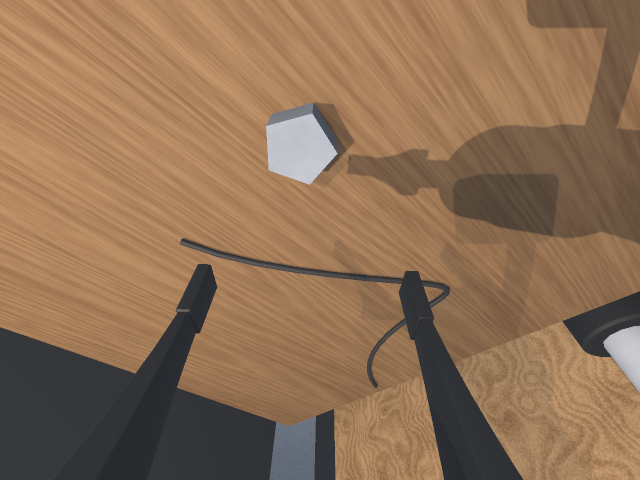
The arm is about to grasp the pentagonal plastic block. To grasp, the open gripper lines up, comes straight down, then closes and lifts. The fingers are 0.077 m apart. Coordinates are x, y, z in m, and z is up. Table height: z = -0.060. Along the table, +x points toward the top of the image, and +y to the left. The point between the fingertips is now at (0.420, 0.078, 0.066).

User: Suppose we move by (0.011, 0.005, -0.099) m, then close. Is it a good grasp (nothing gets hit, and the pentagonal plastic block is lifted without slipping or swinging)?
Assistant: No.

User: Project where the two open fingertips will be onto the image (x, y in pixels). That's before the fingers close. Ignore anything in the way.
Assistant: (247, 152) and (365, 156)

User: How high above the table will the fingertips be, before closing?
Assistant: 0.027 m
